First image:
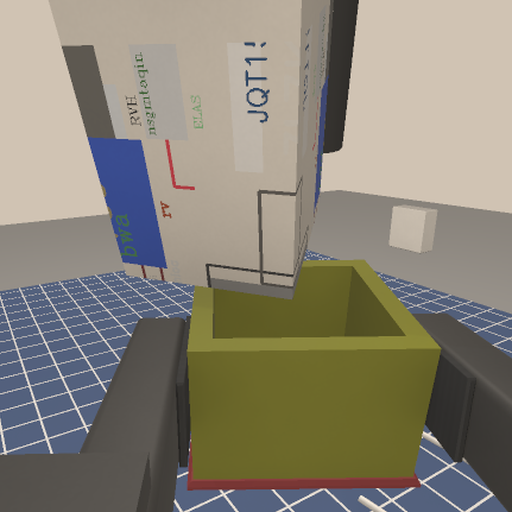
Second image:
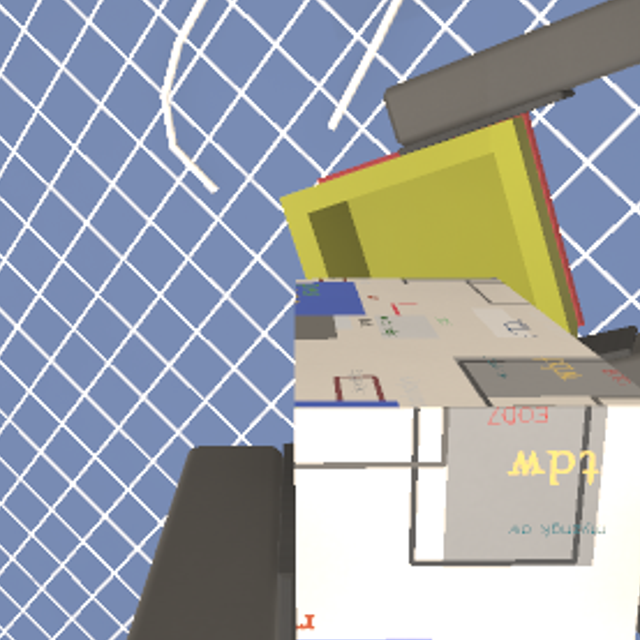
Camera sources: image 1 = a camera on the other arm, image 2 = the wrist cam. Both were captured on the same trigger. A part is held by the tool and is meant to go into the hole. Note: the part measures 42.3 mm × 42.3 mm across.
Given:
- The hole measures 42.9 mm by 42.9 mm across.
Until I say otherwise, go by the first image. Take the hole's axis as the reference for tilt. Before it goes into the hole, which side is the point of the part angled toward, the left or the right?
It's angled toward the right.
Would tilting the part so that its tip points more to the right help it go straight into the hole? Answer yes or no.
no
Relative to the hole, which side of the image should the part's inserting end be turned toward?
Left
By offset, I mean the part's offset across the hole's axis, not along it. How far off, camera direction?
8 mm too far from the camera.
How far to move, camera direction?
8 mm toward the camera.
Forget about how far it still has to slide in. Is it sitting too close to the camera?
No
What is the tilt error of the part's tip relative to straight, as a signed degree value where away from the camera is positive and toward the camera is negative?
+17°
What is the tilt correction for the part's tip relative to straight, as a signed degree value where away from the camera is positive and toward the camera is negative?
-17°
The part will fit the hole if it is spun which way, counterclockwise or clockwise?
counterclockwise
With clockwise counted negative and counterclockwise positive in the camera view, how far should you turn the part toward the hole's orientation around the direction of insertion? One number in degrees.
+19°
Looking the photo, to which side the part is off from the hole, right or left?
Left
